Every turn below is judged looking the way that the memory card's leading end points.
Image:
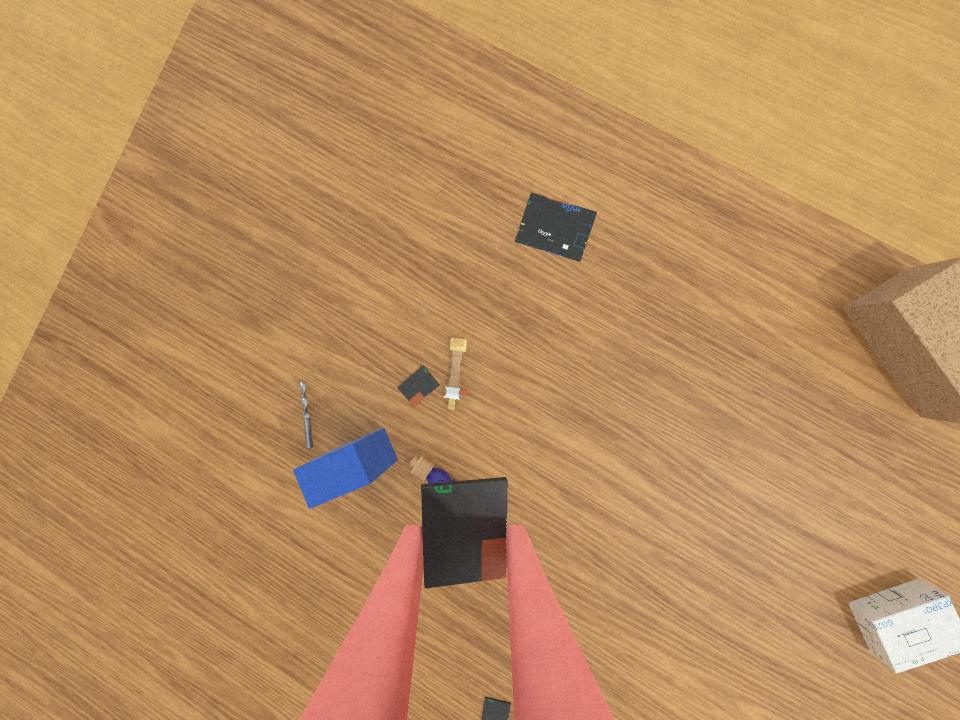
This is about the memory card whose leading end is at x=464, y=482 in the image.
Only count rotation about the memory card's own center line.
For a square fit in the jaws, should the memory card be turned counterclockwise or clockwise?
Counterclockwise
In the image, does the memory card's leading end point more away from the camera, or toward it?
Toward
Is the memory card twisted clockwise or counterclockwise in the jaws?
Clockwise
